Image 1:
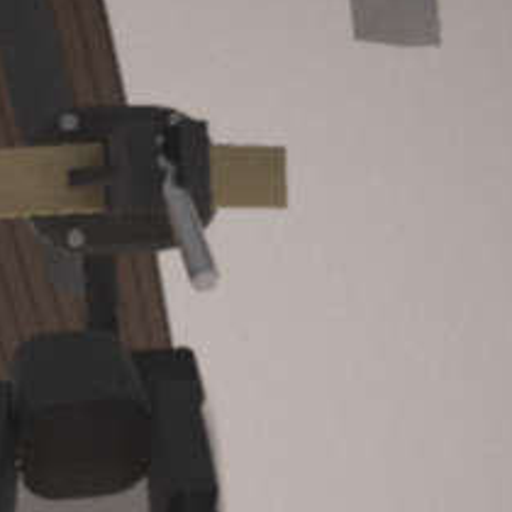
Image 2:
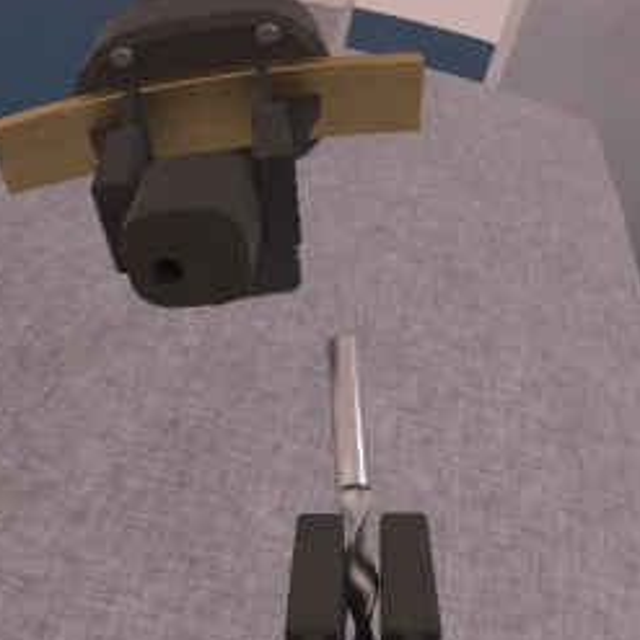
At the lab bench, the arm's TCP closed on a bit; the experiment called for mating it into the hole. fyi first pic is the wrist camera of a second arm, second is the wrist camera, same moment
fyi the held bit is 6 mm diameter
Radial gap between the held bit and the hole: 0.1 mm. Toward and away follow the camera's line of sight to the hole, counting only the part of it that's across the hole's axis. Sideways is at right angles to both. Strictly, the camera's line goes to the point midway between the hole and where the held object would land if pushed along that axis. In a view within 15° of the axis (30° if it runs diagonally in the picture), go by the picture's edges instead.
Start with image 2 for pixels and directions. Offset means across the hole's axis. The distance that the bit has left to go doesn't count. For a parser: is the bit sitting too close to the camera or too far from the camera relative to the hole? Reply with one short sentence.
It is too far from the camera.
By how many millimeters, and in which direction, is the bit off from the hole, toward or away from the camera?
7.4 mm away from the camera
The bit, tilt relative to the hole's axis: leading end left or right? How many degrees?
6° left
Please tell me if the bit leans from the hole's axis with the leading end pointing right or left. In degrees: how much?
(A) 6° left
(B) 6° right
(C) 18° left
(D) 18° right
A
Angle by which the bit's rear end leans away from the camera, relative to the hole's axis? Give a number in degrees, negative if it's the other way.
10
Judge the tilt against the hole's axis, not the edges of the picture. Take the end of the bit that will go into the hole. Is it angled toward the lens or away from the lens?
Toward the lens
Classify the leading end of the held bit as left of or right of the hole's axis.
Right
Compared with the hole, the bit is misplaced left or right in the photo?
Right
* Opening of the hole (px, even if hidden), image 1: (49, 373)
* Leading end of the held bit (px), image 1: (206, 281)
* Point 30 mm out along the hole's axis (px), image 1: (35, 296)
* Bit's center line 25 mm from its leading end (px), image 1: (181, 210)
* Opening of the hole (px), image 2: (166, 271)
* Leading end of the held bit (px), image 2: (342, 341)
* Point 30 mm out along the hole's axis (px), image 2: (132, 396)
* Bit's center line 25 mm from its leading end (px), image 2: (351, 464)
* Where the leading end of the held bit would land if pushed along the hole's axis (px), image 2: (342, 322)
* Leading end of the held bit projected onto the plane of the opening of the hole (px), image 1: (214, 294)
